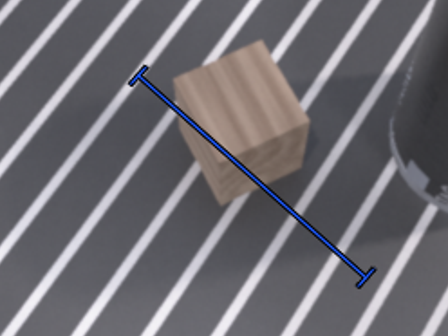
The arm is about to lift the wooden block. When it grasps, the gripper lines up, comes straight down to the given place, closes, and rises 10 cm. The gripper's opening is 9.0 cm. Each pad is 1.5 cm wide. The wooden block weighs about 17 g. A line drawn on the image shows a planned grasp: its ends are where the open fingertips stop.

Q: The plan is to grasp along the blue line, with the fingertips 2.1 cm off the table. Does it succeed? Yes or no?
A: Yes
